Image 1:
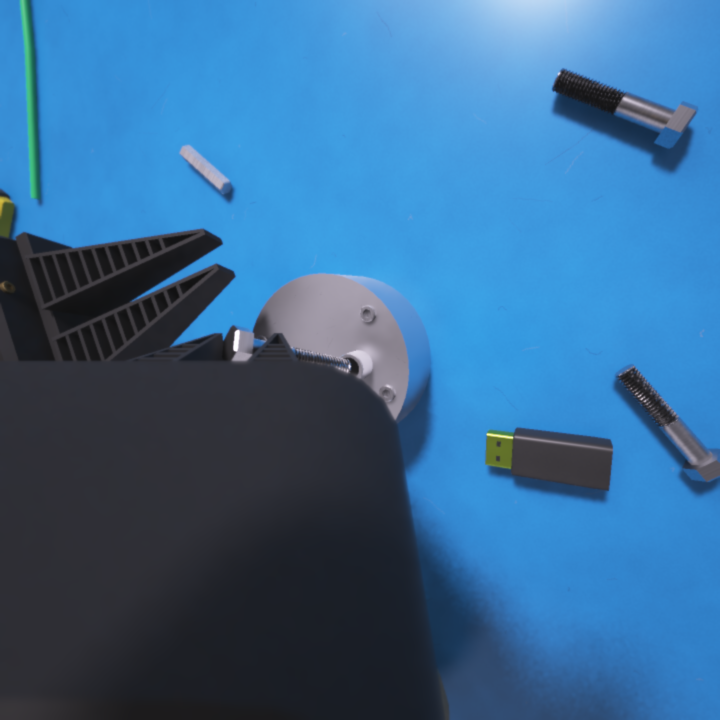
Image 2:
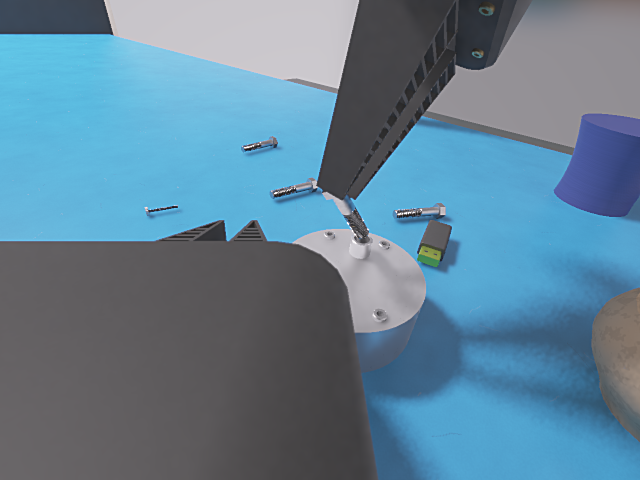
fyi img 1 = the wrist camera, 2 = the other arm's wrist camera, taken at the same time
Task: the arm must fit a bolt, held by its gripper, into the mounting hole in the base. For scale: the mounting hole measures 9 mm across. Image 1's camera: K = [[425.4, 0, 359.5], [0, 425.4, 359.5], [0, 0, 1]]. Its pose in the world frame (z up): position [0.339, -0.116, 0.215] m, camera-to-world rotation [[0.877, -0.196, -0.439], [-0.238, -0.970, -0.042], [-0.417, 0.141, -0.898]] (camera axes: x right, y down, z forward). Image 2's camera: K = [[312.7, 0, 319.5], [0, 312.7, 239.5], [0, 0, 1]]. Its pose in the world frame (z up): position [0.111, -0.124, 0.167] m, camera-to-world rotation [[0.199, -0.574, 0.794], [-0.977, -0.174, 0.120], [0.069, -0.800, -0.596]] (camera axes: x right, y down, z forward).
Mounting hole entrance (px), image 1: (349, 368)
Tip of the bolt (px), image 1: (345, 369)
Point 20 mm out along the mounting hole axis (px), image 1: (324, 377)
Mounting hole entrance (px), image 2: (362, 238)
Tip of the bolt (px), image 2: (362, 233)
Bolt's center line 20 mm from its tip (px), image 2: (350, 213)
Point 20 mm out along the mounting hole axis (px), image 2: (367, 208)
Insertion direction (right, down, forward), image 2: [-0.07, 0.80, 0.60]
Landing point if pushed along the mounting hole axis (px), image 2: (361, 238)
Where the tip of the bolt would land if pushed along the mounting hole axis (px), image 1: (349, 367)

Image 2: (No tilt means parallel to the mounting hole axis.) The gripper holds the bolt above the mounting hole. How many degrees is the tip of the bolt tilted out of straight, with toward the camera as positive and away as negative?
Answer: -27°

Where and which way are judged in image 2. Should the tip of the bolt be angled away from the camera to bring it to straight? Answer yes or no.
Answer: no

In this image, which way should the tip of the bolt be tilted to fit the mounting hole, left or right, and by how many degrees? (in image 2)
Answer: Left, 23 degrees

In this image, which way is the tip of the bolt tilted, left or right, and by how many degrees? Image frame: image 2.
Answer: Right, 23 degrees
